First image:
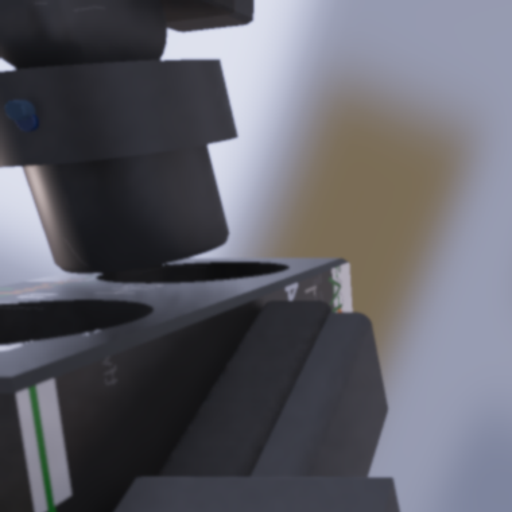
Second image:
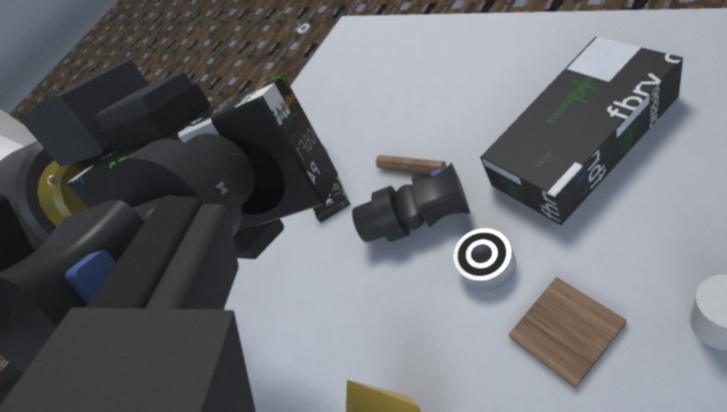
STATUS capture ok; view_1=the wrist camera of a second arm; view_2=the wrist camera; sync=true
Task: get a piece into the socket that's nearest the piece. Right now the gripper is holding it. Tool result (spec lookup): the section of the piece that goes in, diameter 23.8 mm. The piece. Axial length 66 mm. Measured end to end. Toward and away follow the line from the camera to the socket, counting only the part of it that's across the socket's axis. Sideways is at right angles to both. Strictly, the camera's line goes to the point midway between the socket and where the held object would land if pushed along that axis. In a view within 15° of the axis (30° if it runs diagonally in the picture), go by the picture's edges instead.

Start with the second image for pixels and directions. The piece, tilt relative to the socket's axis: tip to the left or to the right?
Right
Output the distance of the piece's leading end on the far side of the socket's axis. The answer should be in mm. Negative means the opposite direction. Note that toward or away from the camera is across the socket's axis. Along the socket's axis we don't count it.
-0.3
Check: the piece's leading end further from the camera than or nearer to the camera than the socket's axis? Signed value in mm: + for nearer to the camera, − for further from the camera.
0.3
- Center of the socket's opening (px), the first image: (198, 271)
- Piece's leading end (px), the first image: (148, 252)
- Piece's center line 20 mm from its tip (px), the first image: (108, 118)
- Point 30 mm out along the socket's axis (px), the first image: (177, 71)
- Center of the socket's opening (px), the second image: (242, 178)
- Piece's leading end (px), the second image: (220, 169)
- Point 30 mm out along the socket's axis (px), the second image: (197, 236)
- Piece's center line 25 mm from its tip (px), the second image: (164, 213)
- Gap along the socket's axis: 3.2 mm
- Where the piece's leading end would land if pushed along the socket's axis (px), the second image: (225, 164)
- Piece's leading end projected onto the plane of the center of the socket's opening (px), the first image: (150, 273)
